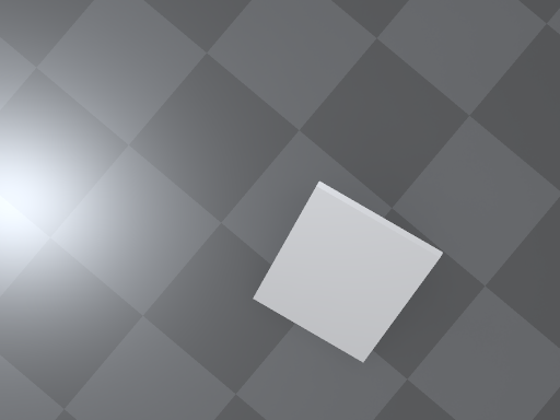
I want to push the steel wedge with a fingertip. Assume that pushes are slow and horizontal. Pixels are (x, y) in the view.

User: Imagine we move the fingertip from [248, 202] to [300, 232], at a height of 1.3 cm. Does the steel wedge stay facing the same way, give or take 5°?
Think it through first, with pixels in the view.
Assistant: In the view, it goes mostly right.
The center of mass is at [349, 261].
The push's line passes through the center of mass.
Pushing right, through the center of mass, slides it with almost no turn.
Answer: Yes.
